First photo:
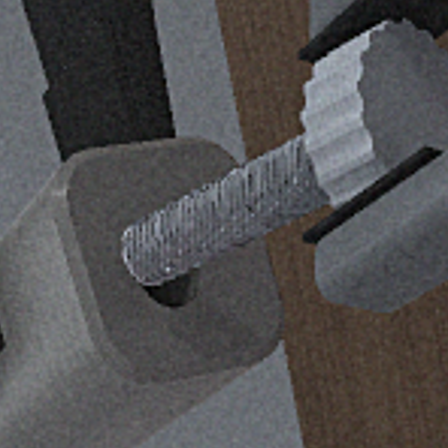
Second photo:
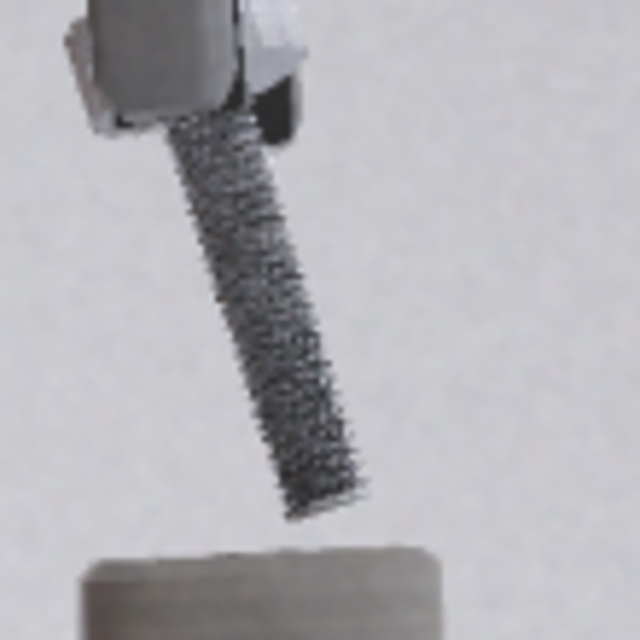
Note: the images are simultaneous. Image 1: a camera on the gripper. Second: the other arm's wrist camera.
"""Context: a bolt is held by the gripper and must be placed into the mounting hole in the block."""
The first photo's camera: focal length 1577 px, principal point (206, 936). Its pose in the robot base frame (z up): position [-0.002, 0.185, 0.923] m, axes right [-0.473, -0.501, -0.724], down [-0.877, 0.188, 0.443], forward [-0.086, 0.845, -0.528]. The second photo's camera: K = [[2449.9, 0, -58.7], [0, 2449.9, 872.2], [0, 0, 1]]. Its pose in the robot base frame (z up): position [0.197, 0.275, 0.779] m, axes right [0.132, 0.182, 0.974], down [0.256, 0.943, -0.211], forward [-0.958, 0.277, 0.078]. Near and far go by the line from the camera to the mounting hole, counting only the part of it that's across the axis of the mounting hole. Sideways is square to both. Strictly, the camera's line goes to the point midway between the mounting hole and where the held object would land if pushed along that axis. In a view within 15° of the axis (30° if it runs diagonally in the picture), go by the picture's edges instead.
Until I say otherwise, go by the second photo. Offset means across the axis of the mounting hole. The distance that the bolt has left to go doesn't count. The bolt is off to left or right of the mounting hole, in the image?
Right
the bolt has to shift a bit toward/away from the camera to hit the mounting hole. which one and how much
away, 0.8 mm
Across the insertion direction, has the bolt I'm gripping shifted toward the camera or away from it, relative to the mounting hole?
It has shifted toward the camera.
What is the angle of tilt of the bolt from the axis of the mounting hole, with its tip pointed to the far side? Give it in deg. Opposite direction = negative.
-3
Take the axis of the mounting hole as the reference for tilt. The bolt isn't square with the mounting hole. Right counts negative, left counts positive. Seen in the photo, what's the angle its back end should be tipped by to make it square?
-15°
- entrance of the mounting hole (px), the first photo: (169, 272)
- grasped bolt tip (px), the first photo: (144, 255)
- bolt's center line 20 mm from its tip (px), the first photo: (296, 178)
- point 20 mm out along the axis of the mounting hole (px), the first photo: (268, 183)
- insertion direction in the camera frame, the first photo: [-0.45, 0.00, 0.90]
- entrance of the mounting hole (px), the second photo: (272, 552)
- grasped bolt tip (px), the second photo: (329, 508)
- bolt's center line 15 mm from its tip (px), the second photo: (258, 282)
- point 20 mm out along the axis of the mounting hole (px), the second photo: (261, 234)
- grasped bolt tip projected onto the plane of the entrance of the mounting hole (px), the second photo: (330, 549)
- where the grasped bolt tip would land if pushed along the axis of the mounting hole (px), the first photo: (133, 266)
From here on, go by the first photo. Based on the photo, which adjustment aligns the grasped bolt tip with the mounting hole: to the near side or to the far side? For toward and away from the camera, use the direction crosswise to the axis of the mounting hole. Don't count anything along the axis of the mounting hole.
far side
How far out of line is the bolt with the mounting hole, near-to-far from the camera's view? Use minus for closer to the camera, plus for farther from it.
-2.7 mm
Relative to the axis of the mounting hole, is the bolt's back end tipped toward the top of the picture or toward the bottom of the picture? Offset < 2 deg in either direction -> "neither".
down
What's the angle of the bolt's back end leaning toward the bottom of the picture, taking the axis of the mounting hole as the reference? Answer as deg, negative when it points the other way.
11
